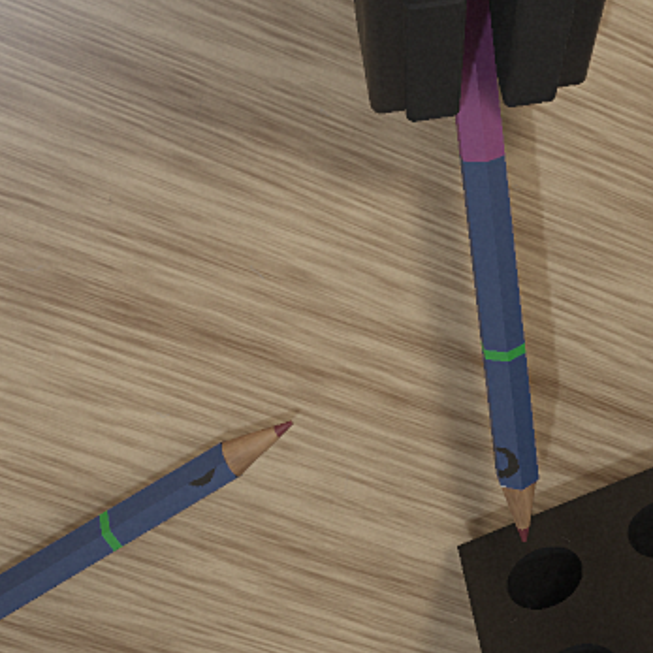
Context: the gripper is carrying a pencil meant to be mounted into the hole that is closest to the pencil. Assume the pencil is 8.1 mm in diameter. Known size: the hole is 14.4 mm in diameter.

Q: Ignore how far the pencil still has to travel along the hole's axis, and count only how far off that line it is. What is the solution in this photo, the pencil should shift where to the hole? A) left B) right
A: B
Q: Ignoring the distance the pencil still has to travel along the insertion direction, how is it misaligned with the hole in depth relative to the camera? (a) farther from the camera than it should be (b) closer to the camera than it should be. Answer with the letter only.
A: a
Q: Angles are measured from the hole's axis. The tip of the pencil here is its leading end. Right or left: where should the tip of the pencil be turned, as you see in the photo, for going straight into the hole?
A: right
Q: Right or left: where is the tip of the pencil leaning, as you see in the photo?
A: left
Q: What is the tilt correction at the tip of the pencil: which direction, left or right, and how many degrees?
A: Right, 13°
